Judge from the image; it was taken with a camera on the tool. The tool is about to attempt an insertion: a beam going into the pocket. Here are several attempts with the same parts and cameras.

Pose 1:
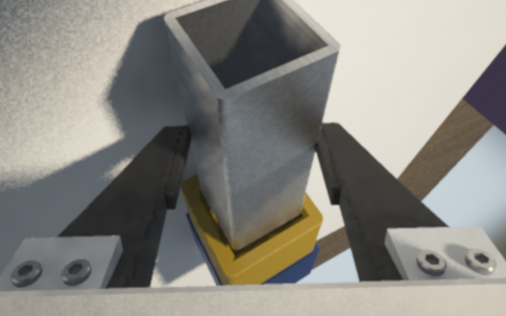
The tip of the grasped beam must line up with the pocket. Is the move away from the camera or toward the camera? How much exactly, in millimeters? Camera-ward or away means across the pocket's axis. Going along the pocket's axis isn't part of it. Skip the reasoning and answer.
0.0 mm
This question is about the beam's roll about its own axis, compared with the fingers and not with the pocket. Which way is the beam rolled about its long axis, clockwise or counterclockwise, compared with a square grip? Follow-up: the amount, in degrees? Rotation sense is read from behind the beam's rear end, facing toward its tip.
29° counterclockwise
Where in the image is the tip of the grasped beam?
[250, 198]
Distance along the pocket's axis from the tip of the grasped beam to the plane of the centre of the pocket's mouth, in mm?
2.3 mm

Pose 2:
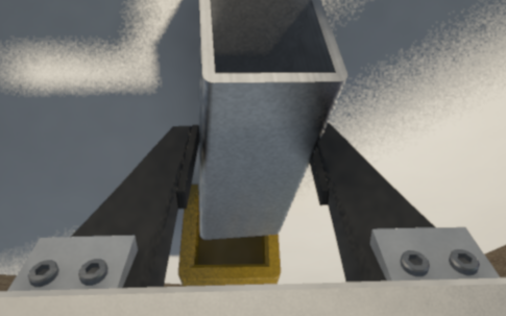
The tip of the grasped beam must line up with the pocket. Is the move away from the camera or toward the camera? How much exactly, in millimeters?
0.4 mm toward
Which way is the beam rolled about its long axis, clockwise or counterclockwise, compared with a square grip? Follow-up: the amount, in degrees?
5° counterclockwise
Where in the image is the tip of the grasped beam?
[238, 198]
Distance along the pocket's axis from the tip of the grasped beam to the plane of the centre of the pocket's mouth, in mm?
28.9 mm

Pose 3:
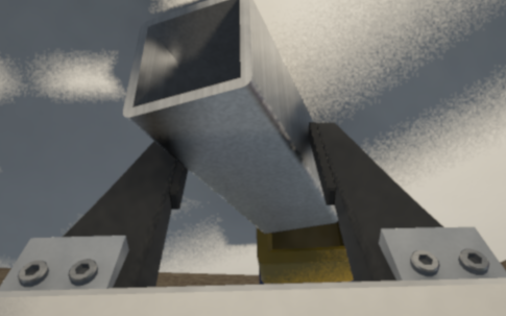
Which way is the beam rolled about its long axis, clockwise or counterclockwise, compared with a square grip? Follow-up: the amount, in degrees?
0°
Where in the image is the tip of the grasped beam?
[295, 189]
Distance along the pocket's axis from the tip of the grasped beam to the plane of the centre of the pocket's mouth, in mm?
19.9 mm

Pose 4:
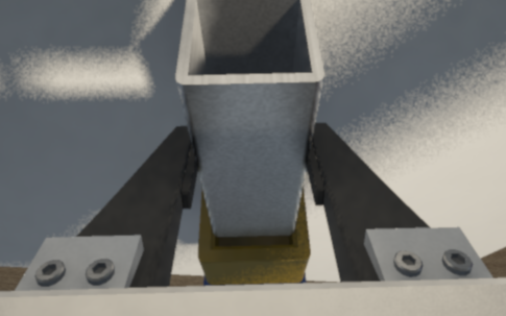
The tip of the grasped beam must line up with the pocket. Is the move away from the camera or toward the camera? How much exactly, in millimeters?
0.0 mm
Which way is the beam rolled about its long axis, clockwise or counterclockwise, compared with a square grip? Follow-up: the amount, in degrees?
0°
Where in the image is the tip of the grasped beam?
[252, 197]
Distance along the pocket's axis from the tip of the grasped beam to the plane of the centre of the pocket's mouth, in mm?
8.5 mm

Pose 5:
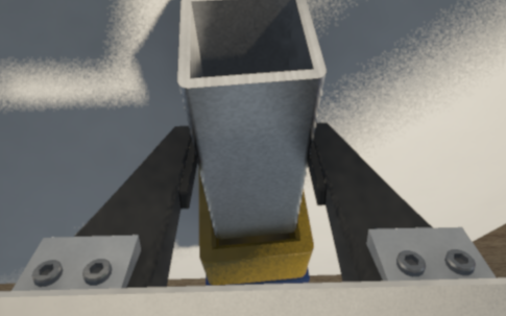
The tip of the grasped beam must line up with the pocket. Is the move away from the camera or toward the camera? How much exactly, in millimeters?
0.0 mm
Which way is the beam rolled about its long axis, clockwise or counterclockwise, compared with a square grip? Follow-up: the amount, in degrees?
4° counterclockwise
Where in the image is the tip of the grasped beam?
[252, 197]
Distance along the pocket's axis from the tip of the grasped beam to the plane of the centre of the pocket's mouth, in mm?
4.8 mm

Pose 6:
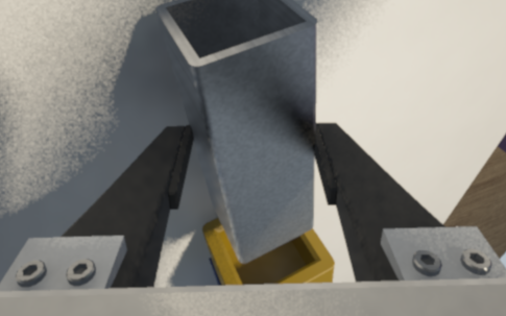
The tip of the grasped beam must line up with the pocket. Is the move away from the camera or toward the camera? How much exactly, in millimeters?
0.1 mm toward
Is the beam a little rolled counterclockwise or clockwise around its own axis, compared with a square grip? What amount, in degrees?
25° counterclockwise
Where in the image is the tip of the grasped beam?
[260, 212]
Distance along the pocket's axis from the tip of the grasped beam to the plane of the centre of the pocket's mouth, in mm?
24.2 mm
